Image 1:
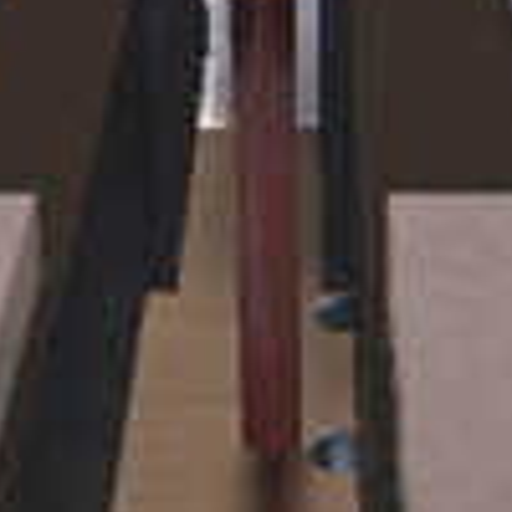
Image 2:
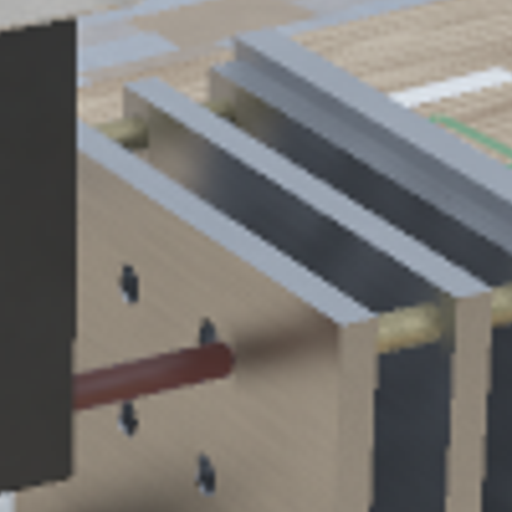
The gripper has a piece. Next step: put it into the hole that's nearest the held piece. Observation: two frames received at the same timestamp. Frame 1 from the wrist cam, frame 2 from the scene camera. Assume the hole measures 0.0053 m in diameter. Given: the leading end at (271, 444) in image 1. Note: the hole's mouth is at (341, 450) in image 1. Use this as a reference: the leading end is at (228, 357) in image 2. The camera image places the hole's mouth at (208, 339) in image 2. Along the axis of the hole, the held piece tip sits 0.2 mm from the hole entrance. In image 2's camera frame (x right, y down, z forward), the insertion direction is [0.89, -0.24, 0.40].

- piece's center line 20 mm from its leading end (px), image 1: (266, 217)
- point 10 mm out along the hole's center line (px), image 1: (341, 338)
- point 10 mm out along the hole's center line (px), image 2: (143, 354)
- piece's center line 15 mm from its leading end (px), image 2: (130, 380)
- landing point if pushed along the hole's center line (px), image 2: (229, 357)
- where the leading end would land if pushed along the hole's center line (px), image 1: (271, 445)

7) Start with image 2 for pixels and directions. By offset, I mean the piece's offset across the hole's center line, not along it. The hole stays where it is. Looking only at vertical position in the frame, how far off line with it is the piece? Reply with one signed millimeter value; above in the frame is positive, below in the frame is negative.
-2.9 mm

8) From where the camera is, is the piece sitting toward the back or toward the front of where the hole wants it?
front

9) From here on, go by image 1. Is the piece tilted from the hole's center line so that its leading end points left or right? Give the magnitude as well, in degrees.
0.3° right
